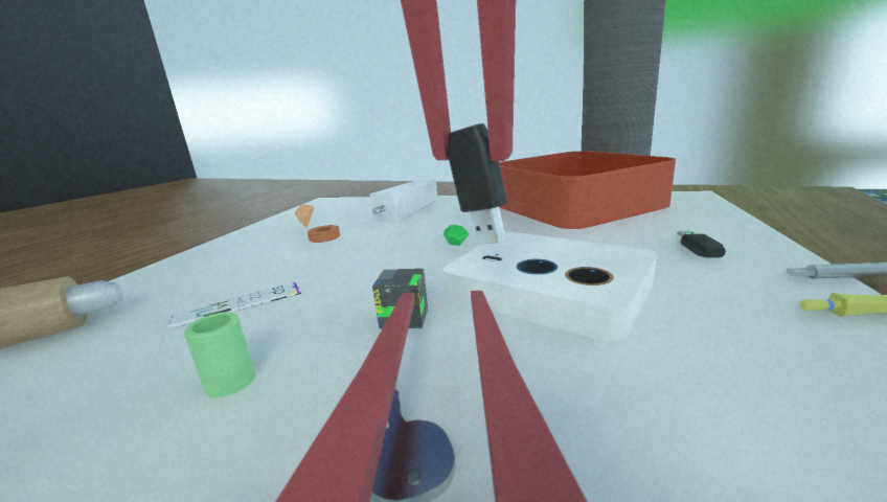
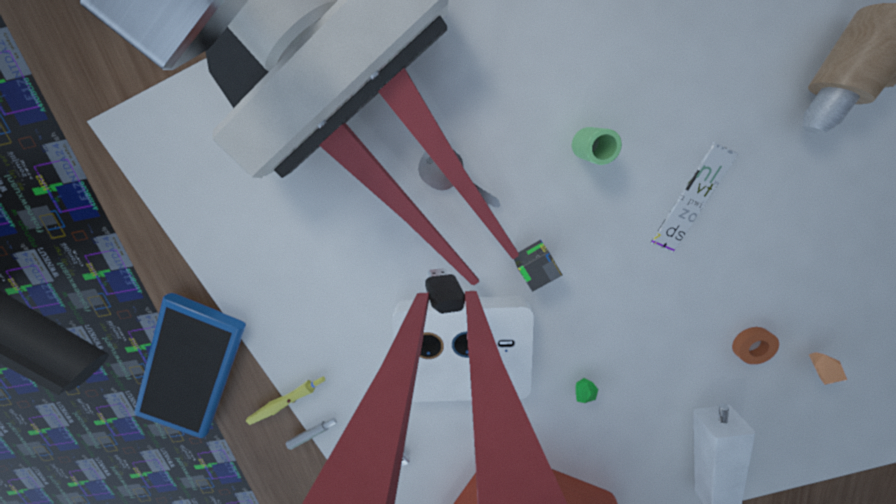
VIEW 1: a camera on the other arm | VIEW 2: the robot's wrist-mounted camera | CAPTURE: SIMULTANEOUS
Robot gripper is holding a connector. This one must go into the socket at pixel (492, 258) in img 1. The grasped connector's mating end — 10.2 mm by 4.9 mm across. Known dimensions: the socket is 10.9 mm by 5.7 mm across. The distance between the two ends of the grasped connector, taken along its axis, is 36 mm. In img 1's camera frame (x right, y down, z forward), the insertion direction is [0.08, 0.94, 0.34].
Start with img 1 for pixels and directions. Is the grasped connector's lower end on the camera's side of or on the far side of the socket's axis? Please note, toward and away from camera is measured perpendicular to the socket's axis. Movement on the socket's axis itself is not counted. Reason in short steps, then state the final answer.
Img 1: tip at [491, 241], socket at [492, 258]
Img 2: tip at [436, 273], socket at [506, 343]
Let g be the gap along the axis, d the offset away from img 1's camera, and s the offset to the right in img 1
s ≈ 0.0 mm
In img 1 it looks 5.4 mm out along the axis: 0.93 g + 0.37 d = 5.4
In img 2 it looks -40.6 mm out along the axis: 0.57 g + 0.77 d + 0.27 s = -40.6
Solving: g = 38.0 mm, d = -80.8 mm
So: Camera's side

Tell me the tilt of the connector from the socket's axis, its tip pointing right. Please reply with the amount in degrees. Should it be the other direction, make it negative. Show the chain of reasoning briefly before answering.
Tip at [491, 241]
30 mm back along its center line: [470, 148]
If it were straight, that would be at [487, 146]
The difference has a component of 17.5 px left
At about 3.33 px/mm, that's 17.5 / 3.33 = 5.3 mm
Its rear end leans asin(5.3 / 30) = 10° that way, so its tip points right
So: 10

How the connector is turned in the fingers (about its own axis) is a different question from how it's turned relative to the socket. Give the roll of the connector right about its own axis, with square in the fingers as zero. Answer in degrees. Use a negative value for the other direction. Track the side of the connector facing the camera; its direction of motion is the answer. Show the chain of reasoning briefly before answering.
Across its tip, its midline runs from [478, 242] to [505, 240]
Square in the fingers, that would run from [478, 242] to [505, 240]
So it's rolled about 0°
So: 0

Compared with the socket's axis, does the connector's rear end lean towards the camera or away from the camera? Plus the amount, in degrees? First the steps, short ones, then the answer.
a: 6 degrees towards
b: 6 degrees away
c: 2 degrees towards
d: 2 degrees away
If it were straight, the connector would be seen about 71° from end-on
It's seen about 77° from end-on
Its rear end leans 77 - 71 = 6° away from the camera, so its tip points towards the camera
So: b
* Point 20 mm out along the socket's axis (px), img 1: [490, 223]
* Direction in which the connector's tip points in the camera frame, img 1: [0.24, 0.95, 0.21]
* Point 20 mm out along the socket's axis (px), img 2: [510, 362]
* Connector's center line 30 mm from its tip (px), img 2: [448, 299]
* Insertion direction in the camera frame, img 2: [0.02, -0.35, 0.94]
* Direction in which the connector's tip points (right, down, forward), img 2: [-0.19, -0.34, 0.92]
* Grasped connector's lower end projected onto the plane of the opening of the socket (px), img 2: [439, 248]
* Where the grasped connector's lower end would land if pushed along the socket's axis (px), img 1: [495, 341]

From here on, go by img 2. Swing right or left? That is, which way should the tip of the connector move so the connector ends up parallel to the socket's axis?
Right

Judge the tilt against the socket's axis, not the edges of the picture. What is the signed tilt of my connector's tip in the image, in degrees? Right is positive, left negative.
-12°
